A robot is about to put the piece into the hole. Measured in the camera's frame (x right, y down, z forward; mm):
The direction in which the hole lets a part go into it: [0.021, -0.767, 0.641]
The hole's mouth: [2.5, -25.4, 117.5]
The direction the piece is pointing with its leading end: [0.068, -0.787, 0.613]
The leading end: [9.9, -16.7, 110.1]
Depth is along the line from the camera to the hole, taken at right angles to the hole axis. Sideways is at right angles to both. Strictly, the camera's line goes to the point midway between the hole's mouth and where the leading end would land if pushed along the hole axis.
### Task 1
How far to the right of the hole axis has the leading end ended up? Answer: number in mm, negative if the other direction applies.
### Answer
7.7

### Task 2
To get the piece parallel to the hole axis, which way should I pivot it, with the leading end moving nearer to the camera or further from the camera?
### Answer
Further

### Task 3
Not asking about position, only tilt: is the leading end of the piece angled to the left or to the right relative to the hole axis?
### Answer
Right
